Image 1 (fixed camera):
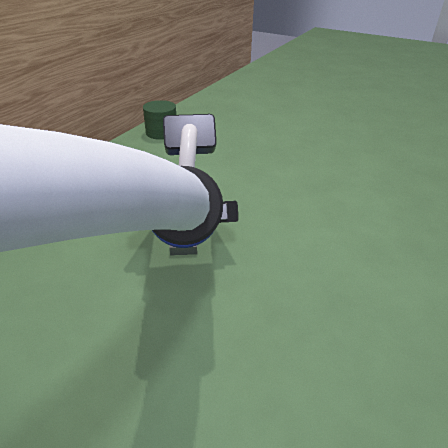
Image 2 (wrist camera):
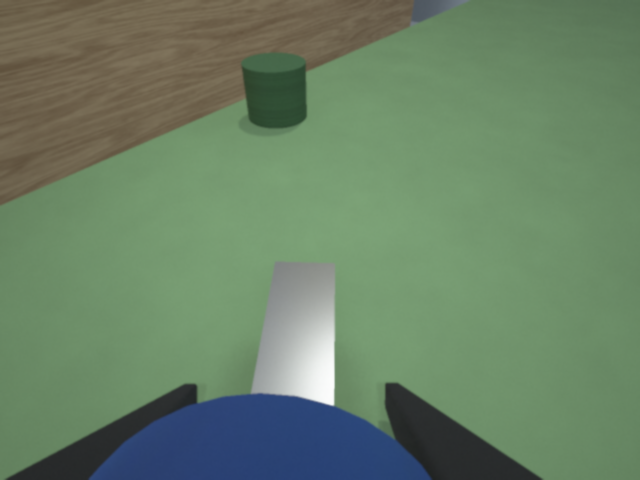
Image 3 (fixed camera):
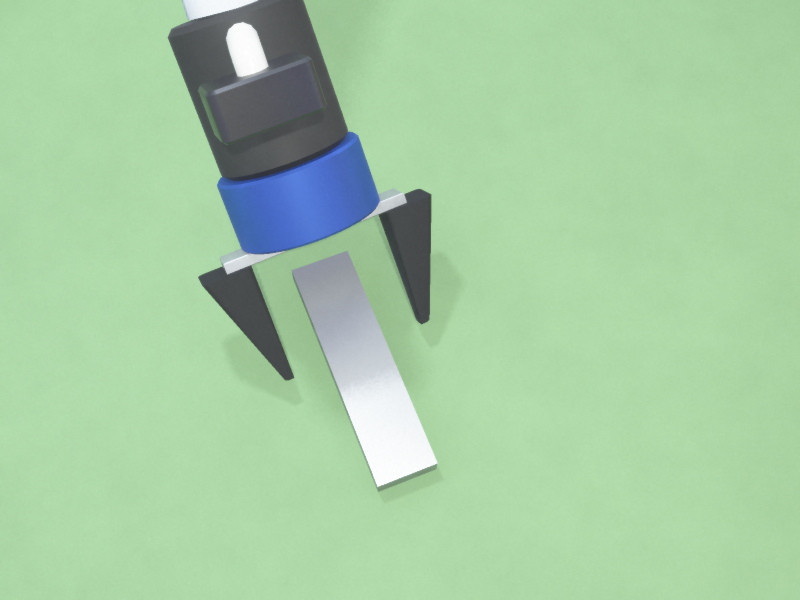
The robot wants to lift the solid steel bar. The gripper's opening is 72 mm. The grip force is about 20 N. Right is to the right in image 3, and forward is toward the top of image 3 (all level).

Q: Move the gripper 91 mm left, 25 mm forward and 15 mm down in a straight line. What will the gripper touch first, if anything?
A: The solid steel bar
